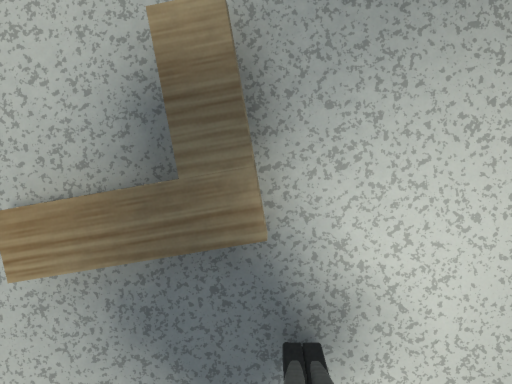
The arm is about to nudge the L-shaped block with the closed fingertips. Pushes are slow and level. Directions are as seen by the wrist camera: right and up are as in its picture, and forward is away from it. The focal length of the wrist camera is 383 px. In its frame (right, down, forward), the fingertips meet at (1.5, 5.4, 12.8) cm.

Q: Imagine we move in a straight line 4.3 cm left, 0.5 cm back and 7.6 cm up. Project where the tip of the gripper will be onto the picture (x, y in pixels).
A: (170, 122)

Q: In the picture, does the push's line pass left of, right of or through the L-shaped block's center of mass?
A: Right of it

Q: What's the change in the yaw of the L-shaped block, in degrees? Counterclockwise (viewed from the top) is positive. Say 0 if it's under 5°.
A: 32
